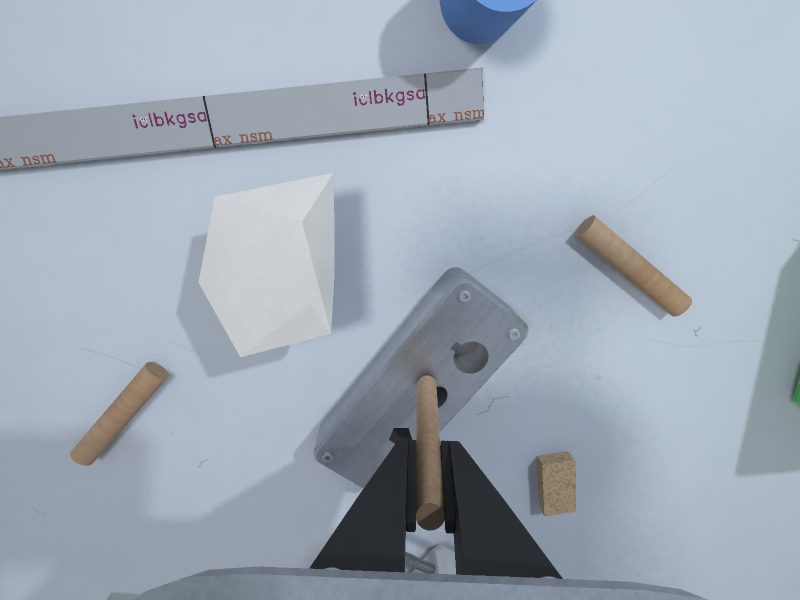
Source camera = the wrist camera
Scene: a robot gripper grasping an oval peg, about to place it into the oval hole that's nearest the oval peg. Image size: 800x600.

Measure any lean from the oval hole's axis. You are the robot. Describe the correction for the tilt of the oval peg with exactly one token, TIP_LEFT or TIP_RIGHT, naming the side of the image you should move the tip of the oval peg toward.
TIP_LEFT

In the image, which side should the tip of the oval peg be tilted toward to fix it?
Left

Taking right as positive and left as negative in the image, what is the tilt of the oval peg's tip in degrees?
6°

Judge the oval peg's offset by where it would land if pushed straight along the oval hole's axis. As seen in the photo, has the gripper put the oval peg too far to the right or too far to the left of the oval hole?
It has put it too far to the left.

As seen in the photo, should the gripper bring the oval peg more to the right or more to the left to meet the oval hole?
It should bring it more to the right.

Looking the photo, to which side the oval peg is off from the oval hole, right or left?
Left

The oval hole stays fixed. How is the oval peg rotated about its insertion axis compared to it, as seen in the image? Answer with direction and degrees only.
counterclockwise 38 degrees

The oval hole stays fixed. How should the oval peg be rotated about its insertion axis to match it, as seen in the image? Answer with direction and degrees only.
clockwise 38 degrees

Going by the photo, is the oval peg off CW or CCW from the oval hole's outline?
It's off 38° CCW.

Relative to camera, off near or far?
Near

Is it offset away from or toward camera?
Toward

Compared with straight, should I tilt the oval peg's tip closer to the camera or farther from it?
Farther from the camera.

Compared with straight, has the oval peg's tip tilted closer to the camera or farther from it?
Closer to the camera.

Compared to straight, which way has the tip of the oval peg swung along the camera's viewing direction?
Toward the camera
